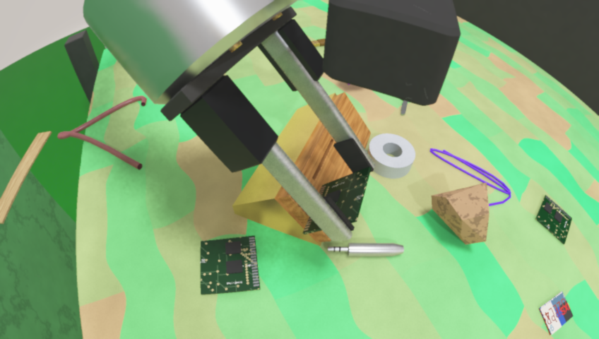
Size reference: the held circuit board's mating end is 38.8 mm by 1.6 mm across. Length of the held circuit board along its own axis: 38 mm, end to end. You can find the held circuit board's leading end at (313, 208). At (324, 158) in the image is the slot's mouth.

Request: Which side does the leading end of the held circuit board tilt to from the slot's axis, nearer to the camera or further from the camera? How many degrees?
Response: 2 degrees further
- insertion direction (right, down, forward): [-0.71, 0.19, 0.67]
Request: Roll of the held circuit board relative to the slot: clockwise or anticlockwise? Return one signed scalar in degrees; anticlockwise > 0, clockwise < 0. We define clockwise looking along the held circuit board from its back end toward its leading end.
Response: 0
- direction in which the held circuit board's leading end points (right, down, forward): [-0.66, 0.32, 0.68]
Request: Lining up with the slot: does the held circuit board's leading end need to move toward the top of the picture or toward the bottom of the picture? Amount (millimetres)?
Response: 30 mm up
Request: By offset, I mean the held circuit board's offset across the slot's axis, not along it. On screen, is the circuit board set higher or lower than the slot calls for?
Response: lower
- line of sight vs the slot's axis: 53 degrees
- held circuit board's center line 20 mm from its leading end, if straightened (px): (340, 204)
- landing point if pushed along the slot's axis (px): (312, 208)
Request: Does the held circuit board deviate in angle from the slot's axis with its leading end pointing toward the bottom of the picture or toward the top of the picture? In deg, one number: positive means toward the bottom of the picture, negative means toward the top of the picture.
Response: 7
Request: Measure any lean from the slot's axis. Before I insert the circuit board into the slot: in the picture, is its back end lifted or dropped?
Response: Lifted
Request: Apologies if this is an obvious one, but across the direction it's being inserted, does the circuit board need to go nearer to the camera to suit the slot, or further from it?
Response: further
